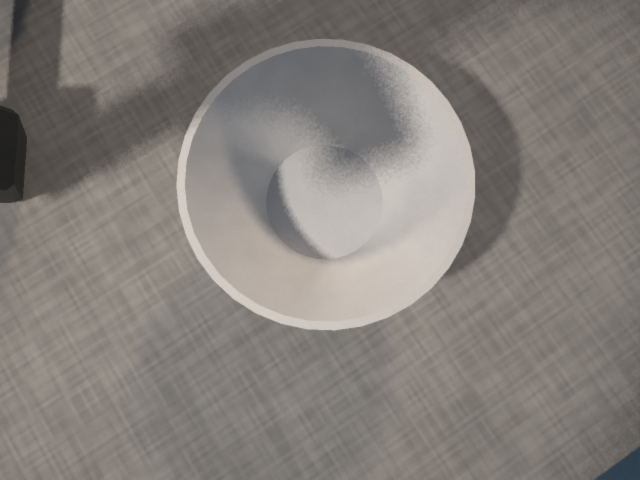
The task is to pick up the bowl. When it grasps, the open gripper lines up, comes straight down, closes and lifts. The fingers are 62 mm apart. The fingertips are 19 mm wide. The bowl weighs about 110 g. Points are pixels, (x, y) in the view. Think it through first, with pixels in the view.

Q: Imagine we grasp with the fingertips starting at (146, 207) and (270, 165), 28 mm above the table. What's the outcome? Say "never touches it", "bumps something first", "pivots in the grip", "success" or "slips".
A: Way in: clear.
The fingers overlap it by 22 mm from their tips.
Width at the pads: 22 mm
Once gripped, the pads press on it about 20° from head-on.
Weight: about 110 g
Center of mass: (325, 193), 55 mm horizontally from the middle of where it's gripped
That's more twist than the pads can resist.
Answer: pivots in the grip
